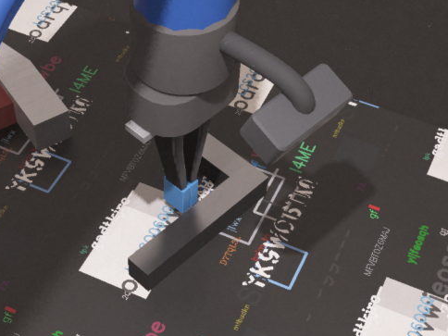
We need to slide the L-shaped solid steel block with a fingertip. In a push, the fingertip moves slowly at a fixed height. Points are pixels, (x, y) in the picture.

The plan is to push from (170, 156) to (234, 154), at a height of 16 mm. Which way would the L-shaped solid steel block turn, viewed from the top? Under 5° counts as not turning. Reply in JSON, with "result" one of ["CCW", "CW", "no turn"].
{"result": "CW"}

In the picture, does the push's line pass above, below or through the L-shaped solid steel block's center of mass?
Above it

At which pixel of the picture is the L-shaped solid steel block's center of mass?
(203, 201)

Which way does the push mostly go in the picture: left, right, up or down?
right
